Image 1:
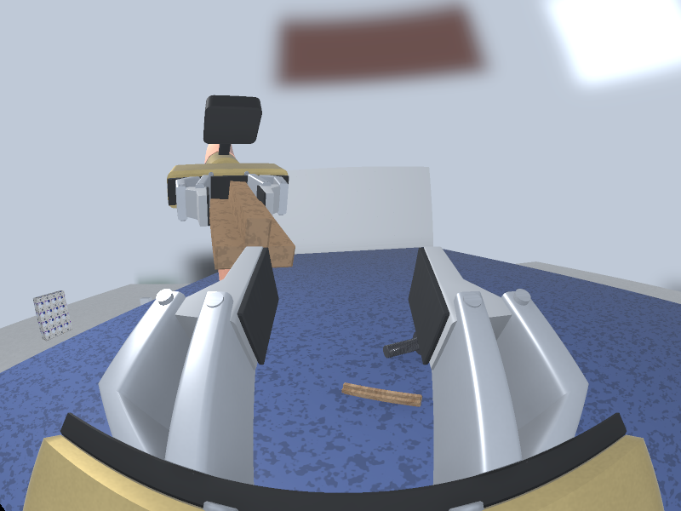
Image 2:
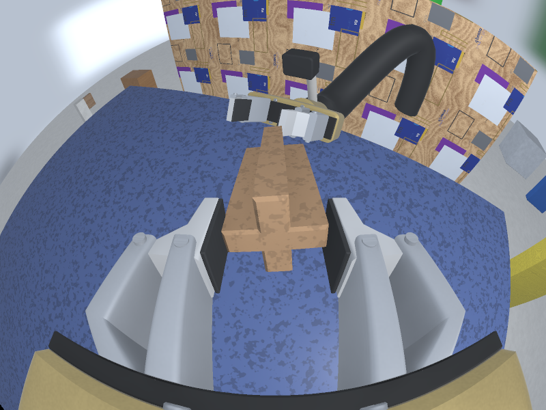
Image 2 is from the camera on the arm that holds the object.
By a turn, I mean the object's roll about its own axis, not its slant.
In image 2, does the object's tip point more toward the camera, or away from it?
Away
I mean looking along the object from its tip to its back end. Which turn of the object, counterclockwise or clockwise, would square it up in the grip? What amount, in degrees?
Counterclockwise, 5°
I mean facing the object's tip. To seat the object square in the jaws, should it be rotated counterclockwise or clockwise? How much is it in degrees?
Counterclockwise, 5°
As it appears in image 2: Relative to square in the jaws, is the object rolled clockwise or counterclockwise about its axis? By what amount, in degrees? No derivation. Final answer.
Counterclockwise, 5°
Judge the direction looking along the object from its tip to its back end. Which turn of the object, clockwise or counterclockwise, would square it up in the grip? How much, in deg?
Counterclockwise, 5°
